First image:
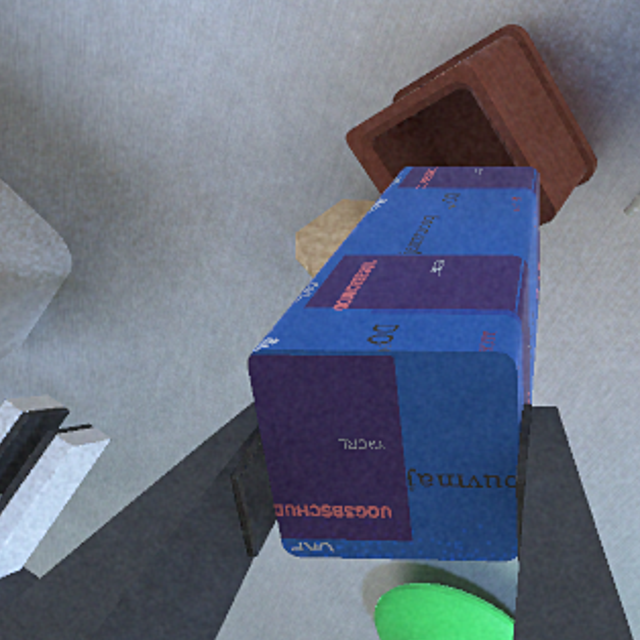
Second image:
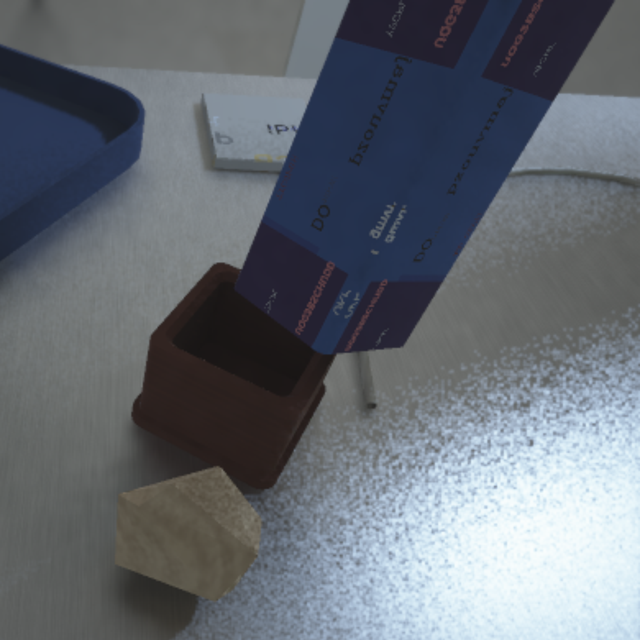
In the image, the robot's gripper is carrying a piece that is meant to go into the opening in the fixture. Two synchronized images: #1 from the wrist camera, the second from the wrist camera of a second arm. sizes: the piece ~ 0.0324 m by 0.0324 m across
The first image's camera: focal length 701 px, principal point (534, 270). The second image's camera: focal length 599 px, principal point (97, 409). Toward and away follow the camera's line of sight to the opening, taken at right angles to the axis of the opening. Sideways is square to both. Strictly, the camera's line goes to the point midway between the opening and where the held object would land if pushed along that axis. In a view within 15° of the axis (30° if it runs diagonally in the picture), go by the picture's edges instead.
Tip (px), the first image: (472, 232)
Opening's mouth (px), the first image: (447, 175)
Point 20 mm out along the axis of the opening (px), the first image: (410, 209)
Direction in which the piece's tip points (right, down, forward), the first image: [0.04, -0.39, 0.92]
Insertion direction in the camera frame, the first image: [0.32, -0.50, 0.80]
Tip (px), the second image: (317, 316)
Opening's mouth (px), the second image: (254, 328)
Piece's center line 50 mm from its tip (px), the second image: (426, 100)
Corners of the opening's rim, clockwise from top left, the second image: (224, 273), (334, 319), (289, 394), (169, 338)
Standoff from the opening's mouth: 0.90 cm
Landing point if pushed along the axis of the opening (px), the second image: (306, 342)
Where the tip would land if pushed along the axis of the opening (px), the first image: (486, 216)
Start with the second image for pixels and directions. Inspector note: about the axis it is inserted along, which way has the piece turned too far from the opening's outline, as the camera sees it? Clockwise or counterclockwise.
clockwise
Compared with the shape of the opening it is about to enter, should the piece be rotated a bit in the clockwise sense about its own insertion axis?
No
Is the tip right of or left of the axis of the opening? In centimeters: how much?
Right, 1.38 cm
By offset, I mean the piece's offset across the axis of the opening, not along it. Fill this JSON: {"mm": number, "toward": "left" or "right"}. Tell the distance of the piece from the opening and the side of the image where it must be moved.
{"mm": 13.8, "toward": "left"}
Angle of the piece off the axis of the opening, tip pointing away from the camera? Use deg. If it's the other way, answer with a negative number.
-18.6
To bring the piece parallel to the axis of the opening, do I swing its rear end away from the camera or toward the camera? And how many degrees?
Toward, 18.6 degrees
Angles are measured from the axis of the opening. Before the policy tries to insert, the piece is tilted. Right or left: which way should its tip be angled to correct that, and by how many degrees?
Right, 3.8 degrees
